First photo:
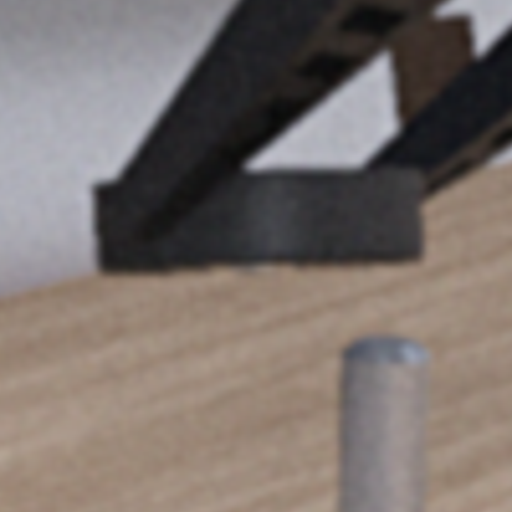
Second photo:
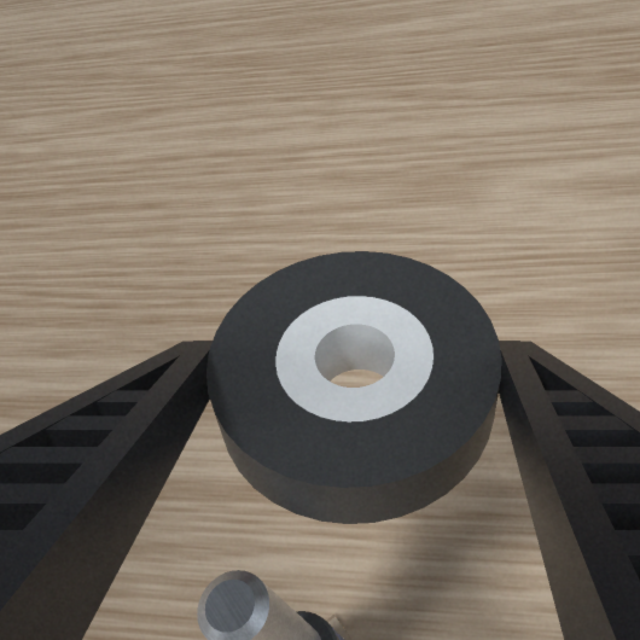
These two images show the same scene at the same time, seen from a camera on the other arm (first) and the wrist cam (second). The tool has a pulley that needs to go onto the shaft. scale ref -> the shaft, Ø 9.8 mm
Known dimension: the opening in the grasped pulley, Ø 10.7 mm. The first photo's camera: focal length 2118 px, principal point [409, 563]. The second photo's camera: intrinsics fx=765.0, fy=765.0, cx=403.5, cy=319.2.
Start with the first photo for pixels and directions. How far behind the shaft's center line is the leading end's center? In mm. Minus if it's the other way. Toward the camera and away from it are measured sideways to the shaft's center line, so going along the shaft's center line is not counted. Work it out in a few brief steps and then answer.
The first photo: leading end at [261, 269], shaft at [385, 340]
The second photo: leading end at [358, 399], shaft at [229, 605]
Let g be the gap along the axis, d the offset away from the first photo's camera, and s the offset to the right in the first photo
s ≈ -14.1 mm
In the first photo it looks 8.1 mm out along the axis: 0.99 g + 0.17 d + 0.01 s = 8.1
In the second photo it looks -32.1 mm across the axis (down is positive): -0.91 d + 0.42 s = -32.1
Solving: g = 3.4 mm, d = 28.8 mm
=> 28.8

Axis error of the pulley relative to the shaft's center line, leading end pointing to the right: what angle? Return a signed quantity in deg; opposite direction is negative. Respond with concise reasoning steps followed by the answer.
Leading end at [261, 269]
10 mm back along its center line: [257, 184]
If it were straight, that would be at [262, 185]
The difference has a component of 5.6 px to the left
At about 8.45 px/mm, that's 5.6 / 8.45 = 0.7 mm
Its back end leans asin(0.7 / 10) = 4° that way, so its leading end points to the right
=> 4

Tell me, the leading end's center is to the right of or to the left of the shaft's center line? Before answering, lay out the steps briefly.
Leading end at [261, 269], shaft at [385, 340]
Gap along the axis ≈ 3.4 mm
Pushed straight on, it lands at [261, 297]
Its miss has a component of 124.6 px to the left
Scale that way ≈ 8.81 px/mm
Offset = 124.6 / 8.81 = 14.1 mm
=> Left

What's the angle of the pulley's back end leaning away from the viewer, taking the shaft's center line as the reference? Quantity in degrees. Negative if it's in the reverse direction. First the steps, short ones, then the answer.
If it were straight, the pulley would be seen about 82° from end-on
It's seen about 91° from end-on
Its back end leans 91 - 82 = 9° away from the viewer, so its leading end points toward the viewer
=> 9

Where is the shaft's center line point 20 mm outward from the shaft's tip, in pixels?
[390, 151]

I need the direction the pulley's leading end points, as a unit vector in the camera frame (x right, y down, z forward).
[0.04, 0.99, 0.11]

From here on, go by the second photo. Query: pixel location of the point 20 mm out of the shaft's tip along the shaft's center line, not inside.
[176, 566]

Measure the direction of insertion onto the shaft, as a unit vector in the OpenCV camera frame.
[0.10, 0.53, 0.84]

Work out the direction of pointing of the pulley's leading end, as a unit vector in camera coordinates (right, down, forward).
[0.00, 0.64, 0.77]

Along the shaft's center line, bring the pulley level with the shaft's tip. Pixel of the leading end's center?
[361, 409]

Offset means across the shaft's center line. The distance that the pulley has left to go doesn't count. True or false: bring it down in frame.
True

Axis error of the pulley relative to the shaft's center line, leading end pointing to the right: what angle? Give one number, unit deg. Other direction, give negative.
-6
